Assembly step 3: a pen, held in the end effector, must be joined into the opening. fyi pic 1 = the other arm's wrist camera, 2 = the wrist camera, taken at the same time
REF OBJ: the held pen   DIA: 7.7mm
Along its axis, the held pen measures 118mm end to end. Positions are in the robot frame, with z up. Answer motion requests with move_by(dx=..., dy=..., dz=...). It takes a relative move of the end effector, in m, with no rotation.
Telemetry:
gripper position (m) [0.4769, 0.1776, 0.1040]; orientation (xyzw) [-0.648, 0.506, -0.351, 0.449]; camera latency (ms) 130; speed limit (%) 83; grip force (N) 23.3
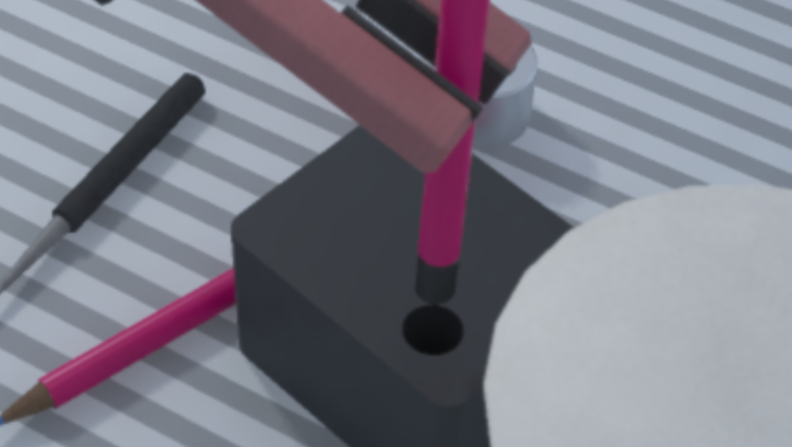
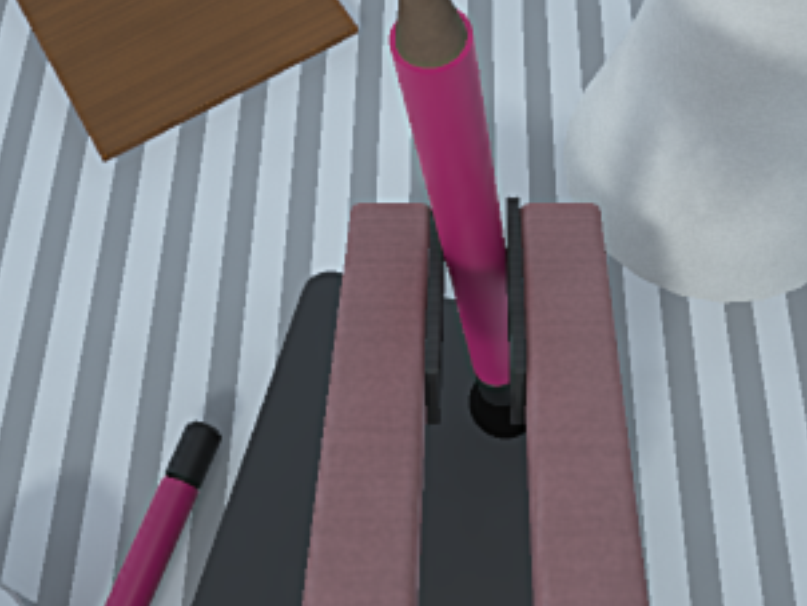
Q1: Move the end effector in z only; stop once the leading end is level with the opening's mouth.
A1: move_by(dx=0.0000, dy=0.0000, dz=-0.0111)
